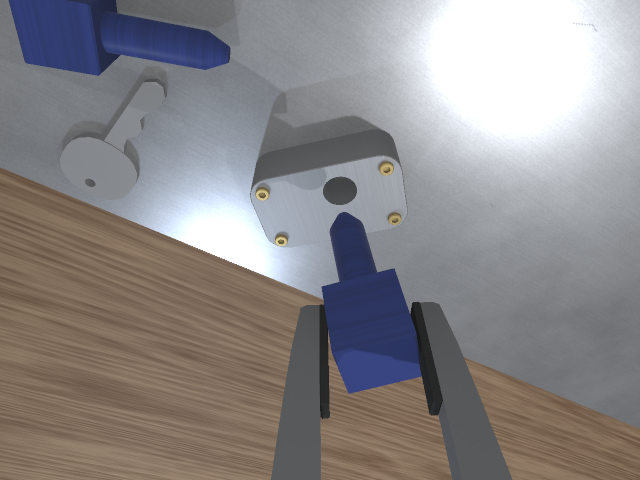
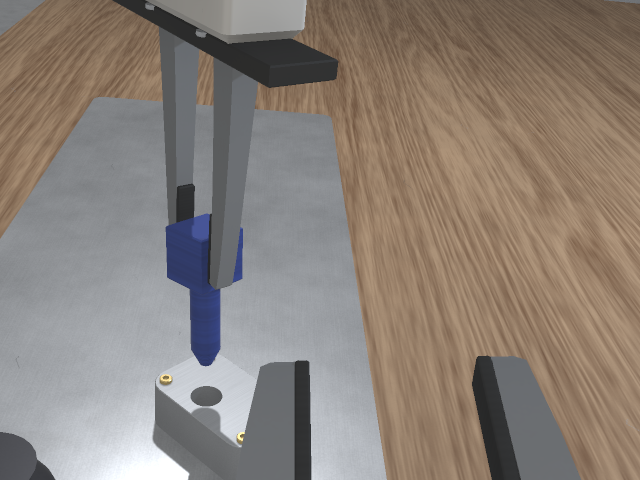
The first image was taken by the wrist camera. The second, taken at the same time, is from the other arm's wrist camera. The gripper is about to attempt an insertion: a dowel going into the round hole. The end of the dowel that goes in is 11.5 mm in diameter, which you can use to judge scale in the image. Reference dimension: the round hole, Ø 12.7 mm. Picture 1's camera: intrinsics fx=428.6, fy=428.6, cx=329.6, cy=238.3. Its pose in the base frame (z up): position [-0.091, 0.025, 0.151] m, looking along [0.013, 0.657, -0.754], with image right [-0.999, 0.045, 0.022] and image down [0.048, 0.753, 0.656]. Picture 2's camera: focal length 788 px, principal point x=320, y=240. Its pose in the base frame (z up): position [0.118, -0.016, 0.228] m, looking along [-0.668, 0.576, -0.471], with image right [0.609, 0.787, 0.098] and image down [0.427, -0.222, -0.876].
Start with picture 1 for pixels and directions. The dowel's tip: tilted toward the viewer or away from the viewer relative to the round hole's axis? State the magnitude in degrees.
Toward, 1°
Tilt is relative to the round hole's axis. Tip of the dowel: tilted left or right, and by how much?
Left by 6°
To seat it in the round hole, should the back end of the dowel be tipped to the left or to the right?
left
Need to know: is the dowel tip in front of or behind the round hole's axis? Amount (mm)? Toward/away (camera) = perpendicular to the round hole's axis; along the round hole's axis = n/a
0 mm
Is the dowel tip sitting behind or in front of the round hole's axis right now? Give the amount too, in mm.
0 mm
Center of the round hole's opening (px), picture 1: x=340, y=191
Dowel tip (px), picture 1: x=343, y=217
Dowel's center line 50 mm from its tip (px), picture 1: x=373, y=340
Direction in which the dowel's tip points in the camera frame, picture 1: [-0.13, -0.66, 0.74]
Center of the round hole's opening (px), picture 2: x=206, y=396
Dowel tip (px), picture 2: x=206, y=362
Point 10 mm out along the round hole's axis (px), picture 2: x=207, y=376
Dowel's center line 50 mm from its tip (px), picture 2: x=204, y=245
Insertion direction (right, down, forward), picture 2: [-0.10, 0.88, 0.47]
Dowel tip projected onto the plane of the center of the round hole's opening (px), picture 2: x=204, y=395
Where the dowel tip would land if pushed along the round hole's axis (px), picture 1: x=341, y=190
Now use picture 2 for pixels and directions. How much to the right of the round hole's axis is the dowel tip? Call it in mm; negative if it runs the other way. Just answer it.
-1
